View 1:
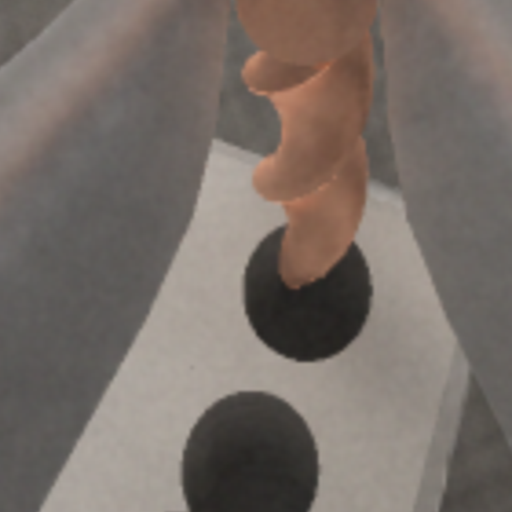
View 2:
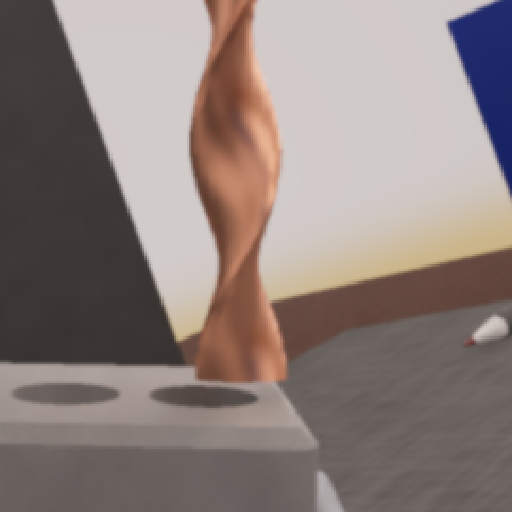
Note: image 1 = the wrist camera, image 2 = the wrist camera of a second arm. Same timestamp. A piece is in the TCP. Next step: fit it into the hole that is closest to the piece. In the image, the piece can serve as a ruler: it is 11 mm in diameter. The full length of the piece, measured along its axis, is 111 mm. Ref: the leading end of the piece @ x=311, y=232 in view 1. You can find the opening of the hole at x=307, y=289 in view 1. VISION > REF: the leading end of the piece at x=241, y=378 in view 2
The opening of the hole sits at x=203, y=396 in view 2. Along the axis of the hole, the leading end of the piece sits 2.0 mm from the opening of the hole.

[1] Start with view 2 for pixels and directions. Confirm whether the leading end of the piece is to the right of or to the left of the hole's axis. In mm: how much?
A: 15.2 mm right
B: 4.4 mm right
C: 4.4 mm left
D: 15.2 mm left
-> B

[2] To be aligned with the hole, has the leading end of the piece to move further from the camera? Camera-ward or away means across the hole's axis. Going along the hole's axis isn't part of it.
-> No

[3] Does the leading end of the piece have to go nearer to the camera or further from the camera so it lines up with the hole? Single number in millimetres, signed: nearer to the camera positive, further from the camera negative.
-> 1.5
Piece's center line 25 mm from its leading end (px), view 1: x=309, y=151
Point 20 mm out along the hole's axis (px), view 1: x=305, y=218
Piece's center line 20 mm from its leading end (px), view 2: x=236, y=212
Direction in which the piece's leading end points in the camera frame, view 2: [0.03, 1.00, 0.04]
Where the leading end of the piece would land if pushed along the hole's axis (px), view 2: x=240, y=394
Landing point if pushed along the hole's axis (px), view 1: x=311, y=239
